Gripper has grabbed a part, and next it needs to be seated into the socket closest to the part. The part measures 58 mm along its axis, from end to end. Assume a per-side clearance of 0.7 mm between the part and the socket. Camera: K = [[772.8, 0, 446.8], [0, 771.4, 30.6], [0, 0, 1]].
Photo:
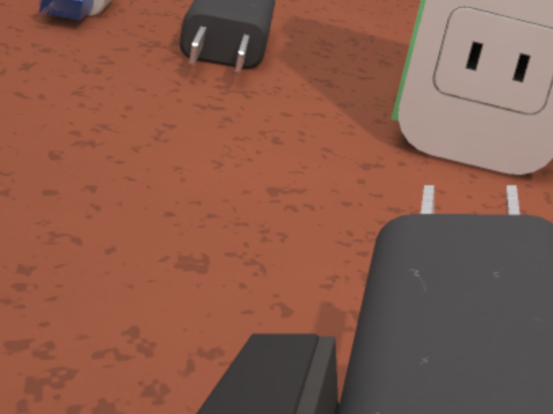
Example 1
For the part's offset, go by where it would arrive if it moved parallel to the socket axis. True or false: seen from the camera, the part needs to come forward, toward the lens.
False
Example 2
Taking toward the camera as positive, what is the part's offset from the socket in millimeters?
3 mm
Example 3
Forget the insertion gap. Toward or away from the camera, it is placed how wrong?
Too much toward the camera
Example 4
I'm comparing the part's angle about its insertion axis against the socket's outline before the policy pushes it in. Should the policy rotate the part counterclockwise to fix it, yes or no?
No.
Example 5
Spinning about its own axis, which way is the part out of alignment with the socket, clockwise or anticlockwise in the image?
It's out anticlockwise.
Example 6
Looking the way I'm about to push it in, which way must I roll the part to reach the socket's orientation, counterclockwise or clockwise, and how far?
Clockwise, 15°.
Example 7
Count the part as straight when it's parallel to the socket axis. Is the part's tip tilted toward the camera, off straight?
Yes.
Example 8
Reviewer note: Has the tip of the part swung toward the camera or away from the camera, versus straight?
The tip has swung 2° toward the camera.
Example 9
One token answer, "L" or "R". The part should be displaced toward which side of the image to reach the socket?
R
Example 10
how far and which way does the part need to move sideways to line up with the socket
7 mm right
